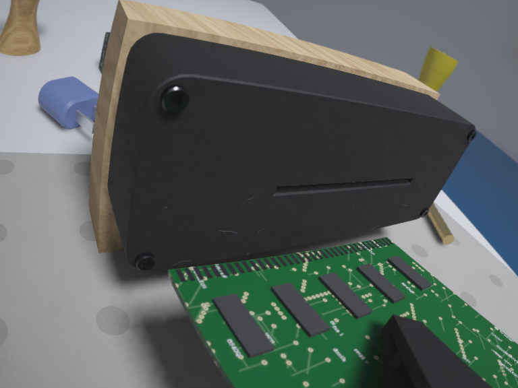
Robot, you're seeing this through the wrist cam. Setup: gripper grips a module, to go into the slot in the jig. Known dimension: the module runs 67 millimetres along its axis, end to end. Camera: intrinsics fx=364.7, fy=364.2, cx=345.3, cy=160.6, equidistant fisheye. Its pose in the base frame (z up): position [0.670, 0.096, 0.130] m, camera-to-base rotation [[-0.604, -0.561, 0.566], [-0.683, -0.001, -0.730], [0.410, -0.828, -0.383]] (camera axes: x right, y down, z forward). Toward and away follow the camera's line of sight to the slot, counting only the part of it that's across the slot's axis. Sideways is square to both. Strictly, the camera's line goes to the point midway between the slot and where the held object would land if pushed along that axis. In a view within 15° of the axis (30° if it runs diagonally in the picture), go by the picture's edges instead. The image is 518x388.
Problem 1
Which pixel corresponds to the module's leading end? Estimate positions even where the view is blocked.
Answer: (302, 253)
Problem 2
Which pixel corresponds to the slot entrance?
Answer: (358, 185)
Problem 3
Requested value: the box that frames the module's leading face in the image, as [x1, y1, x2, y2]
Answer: [173, 237, 383, 273]
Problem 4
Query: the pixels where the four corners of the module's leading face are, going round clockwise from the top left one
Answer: (174, 268), (383, 237), (381, 240), (173, 273)
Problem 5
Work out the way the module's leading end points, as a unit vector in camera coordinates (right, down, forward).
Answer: [-0.64, -0.48, 0.60]
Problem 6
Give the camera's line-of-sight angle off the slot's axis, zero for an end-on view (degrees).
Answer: 60°
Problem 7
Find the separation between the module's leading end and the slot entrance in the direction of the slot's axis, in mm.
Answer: 23.2 mm
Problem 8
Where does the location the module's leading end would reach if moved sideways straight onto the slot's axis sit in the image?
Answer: (400, 226)
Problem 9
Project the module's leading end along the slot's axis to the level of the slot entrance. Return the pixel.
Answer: (260, 198)
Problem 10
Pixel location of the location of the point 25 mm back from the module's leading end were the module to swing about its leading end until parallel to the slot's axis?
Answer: (363, 326)
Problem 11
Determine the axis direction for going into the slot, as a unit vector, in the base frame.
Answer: [1.00, 0.00, 0.00]
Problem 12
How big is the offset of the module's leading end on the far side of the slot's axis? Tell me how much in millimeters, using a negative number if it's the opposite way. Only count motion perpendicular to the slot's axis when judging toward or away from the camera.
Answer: -32.9
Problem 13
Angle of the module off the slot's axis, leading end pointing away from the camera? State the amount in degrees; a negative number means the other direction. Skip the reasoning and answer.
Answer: 3
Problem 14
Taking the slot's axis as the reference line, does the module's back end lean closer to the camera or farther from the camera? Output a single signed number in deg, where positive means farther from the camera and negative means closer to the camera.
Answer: -3
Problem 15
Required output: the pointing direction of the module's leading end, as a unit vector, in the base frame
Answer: [1.00, 0.00, -0.09]
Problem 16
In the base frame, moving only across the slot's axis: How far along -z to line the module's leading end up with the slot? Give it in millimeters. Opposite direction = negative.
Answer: -2.2
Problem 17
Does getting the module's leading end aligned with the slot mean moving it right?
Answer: Yes
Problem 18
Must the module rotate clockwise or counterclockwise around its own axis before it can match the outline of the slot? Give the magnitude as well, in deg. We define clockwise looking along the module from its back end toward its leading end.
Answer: Counterclockwise, 3°
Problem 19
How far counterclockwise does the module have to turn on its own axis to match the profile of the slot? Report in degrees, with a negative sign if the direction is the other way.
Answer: 3
